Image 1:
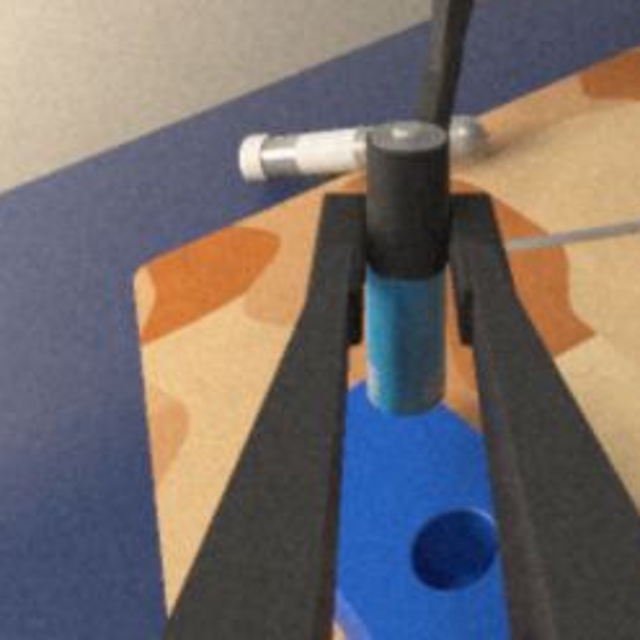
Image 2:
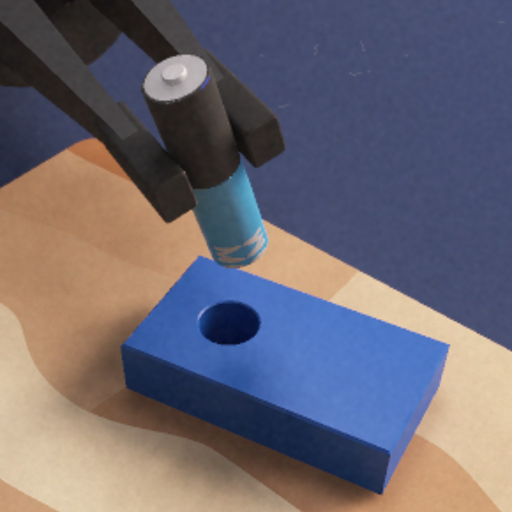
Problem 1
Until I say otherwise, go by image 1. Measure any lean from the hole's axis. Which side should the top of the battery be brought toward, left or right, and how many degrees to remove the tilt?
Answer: Left, 17°

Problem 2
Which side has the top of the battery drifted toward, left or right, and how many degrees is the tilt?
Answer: Right, 17°

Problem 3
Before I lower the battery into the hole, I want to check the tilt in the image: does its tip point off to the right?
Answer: No

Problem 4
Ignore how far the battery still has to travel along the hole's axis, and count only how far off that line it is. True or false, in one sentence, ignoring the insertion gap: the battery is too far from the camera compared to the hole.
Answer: True, it is too far from the camera.
